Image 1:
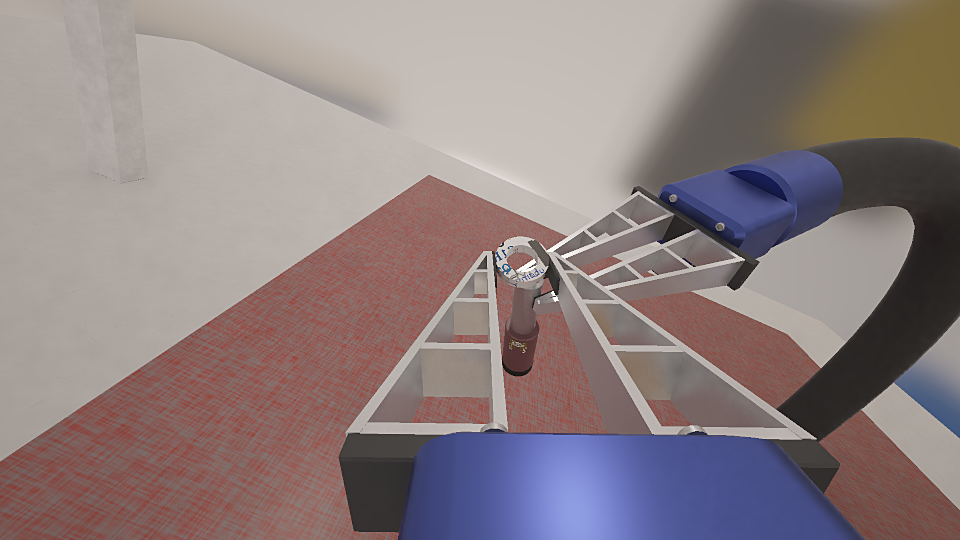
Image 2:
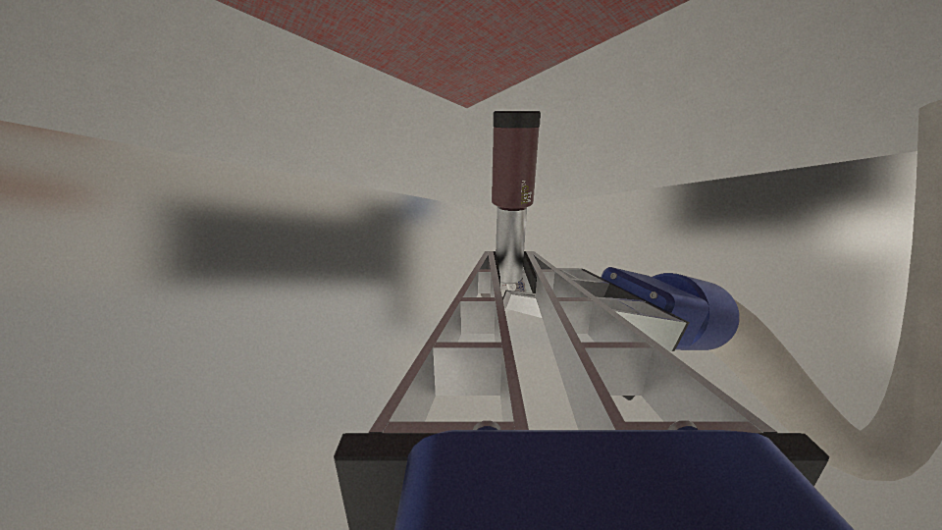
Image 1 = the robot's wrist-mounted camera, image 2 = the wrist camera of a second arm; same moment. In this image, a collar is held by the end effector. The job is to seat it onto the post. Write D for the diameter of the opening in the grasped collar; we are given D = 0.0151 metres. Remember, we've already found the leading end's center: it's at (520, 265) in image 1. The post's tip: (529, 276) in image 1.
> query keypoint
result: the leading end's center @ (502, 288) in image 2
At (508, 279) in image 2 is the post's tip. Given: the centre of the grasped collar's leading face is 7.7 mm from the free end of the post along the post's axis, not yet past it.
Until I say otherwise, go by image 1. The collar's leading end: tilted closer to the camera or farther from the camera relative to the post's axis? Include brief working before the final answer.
Leading end at (520, 265)
10 mm back along its center line: (523, 253)
If it were straight, that would be at (522, 249)
The difference has a component of 3.4 px closer to the camera
At about 1.42 px/mm, that's 3.4 / 1.42 = 2.4 mm
Its back end leans asin(2.4 / 10) = 14° that way, so its leading end points farther from the camera
Answer: farther
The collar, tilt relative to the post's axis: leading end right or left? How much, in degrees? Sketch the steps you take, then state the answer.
Leading end at (520, 265)
10 mm back along its center line: (523, 253)
If it were straight, that would be at (522, 249)
The difference has a component of 1.0 px right
At about 2.17 px/mm, that's 1.0 / 2.17 = 0.5 mm
Its back end leans asin(0.5 / 10) = 3° that way, so its leading end points left
Answer: 3° left
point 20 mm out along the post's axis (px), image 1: (533, 246)
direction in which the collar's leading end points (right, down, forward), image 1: [-0.01, 0.52, 0.85]
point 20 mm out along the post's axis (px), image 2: (506, 311)
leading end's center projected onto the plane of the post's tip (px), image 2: (503, 275)
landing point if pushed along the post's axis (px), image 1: (519, 276)
